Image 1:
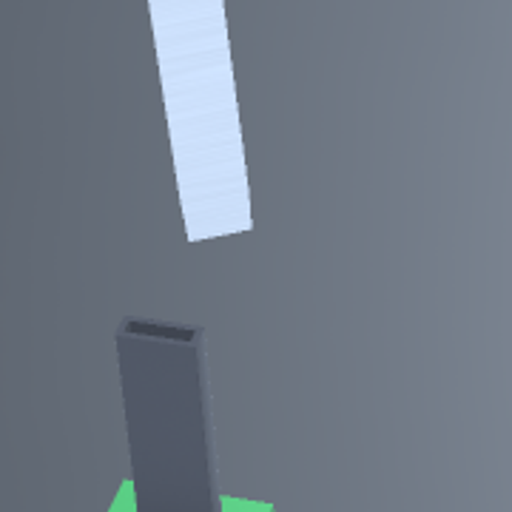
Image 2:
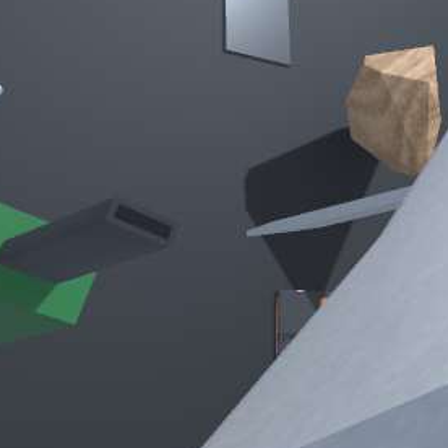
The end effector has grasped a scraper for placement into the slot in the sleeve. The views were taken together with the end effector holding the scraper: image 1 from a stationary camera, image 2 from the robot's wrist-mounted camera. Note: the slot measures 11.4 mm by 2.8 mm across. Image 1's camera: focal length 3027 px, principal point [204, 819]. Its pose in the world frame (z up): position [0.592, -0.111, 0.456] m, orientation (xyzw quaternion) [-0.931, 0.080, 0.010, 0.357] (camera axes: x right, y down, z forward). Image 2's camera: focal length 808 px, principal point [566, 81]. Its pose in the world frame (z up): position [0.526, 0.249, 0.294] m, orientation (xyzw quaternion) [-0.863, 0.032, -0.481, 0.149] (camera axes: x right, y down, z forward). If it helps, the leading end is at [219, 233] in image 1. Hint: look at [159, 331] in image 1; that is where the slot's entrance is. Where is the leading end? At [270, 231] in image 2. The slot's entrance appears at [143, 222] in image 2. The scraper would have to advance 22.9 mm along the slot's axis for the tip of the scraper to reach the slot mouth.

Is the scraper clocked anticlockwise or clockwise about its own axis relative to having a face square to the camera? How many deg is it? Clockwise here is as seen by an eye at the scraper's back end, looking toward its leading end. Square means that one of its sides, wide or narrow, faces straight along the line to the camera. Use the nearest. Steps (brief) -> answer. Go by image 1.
Across its leading end, its midline runs from [188, 240] to [251, 227]
Square to the camera, that would run from [188, 238] to [251, 228]
So it's rolled about 4° anticlockwise
=> 4° anticlockwise

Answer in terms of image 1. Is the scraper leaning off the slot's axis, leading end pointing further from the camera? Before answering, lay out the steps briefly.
If it were straight, the scraper would be seen about 53° from end-on
It's seen about 50° from end-on
Its back end leans 53 - 50 = 3° nearer to the camera, so its leading end points further from the camera
=> Yes

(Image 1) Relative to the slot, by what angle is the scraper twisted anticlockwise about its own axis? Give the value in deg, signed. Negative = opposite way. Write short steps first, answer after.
Across its leading end, its midline runs from [188, 240] to [251, 227]
Matched to the slot, that would run from [189, 230] to [250, 237]
So it's rolled about 27° anticlockwise
=> 27

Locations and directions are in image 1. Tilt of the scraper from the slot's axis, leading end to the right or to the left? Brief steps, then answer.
Leading end at [219, 233]
30 mm back along its center line: [196, 76]
If it were straight, that would be at [205, 69]
The difference has a component of 9.3 px to the left
At about 6.78 px/mm, that's 9.3 / 6.78 = 1.4 mm
Its back end leans asin(1.4 / 30) = 3° that way, so its leading end points to the right
=> Right

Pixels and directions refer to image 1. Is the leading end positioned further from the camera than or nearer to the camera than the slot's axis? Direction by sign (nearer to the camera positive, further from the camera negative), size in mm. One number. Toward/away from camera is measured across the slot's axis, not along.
6.2

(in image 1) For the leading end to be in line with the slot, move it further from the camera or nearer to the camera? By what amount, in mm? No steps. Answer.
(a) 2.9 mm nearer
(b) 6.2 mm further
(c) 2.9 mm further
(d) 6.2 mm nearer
b
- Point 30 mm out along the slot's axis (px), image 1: [142, 179]
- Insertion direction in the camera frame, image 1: [0.08, 0.66, 0.75]
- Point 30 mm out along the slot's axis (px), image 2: [241, 187]
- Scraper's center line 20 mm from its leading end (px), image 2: [339, 214]
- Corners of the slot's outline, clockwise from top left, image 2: [119, 203], [172, 226], [167, 240], [113, 217]
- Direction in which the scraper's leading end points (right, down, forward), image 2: [-0.80, 0.25, 0.54]
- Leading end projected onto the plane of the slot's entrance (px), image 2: [197, 253]
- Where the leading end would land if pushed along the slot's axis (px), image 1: [230, 348]

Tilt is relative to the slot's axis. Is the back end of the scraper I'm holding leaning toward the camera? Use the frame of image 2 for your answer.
Yes.

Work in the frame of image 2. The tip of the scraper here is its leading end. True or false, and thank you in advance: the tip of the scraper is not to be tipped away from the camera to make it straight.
True
